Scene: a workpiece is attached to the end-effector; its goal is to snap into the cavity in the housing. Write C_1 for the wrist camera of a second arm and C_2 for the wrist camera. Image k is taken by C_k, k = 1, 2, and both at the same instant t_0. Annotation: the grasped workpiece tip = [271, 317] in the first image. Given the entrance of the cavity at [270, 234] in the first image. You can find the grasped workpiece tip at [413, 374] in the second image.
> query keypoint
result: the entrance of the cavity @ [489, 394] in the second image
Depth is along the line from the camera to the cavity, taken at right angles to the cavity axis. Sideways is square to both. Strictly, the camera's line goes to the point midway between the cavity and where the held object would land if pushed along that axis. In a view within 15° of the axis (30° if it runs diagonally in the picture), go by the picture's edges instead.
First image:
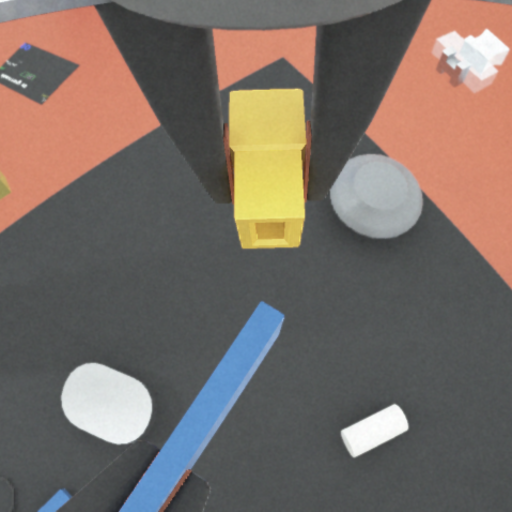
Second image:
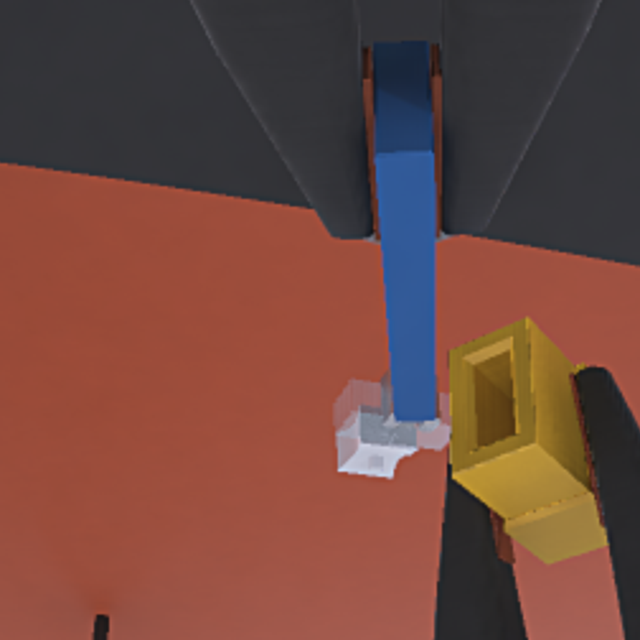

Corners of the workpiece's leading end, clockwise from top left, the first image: [261, 300], [285, 314], [279, 333], [259, 320]
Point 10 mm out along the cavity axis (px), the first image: [271, 266]
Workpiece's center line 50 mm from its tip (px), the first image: [167, 475]
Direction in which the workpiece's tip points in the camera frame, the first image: [0.52, -0.77, 0.38]
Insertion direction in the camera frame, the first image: [-0.03, -0.97, 0.25]
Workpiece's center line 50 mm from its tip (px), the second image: [406, 206]
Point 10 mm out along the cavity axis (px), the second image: [462, 368]
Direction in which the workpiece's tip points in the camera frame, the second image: [0.00, 0.46, 0.89]
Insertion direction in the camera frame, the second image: [0.56, 0.49, 0.67]
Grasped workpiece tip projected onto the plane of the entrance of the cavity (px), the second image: [494, 444]
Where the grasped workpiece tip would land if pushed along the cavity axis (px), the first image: [268, 222]

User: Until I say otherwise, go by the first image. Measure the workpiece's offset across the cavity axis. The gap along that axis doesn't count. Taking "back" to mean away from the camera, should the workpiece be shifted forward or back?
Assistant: back

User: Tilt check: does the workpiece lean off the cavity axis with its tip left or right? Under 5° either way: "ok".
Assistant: Right

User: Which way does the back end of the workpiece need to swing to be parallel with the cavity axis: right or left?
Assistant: Right

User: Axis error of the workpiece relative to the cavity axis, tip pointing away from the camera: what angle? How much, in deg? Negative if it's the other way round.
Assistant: +11.7

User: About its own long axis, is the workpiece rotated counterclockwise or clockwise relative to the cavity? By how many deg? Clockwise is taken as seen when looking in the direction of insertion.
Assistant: Clockwise, 1.3°

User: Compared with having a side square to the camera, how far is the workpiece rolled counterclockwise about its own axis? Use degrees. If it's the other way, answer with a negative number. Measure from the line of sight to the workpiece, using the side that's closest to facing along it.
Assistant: +6.0
